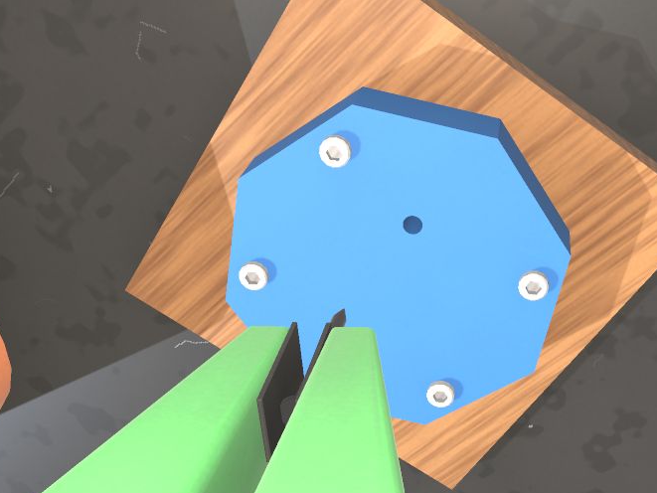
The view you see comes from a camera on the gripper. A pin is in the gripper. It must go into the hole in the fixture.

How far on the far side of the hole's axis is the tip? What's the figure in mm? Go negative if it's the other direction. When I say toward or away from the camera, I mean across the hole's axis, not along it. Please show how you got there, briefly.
Tip at (343, 309), hole at (412, 225)
Gap along the axis ≈ 35.6 mm
Pushed straight in, it lands at (375, 226)
Its miss has a component of 13.4 px further from the camera
Scale that way ≈ 4.59 px/mm
Offset = 13.4 / 4.59 = 2.9 mm
So: 2.9

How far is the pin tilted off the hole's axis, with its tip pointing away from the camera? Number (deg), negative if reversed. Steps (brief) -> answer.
If it were straight, the pin would be seen about 30° from end-on
It's seen about 32° from end-on
Its rear end leans 32 - 30 = 2° further from the camera, so its tip points nearer to the camera
So: -2

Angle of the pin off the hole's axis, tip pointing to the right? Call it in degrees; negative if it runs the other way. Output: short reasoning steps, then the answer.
Tip at (343, 309)
10 mm back along its center line: (330, 339)
If it were straight, that would be at (332, 338)
The difference has a component of 2.2 px to the left
At about 6.25 px/mm, that's 2.2 / 6.25 = 0.4 mm
Its rear end leans asin(0.4 / 10) = 2° that way, so its tip points to the right
So: 2
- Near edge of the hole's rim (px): (415, 216)
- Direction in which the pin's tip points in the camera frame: [0.15, -0.53, 0.84]
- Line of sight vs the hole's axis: 24 deg
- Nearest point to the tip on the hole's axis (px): (388, 308)
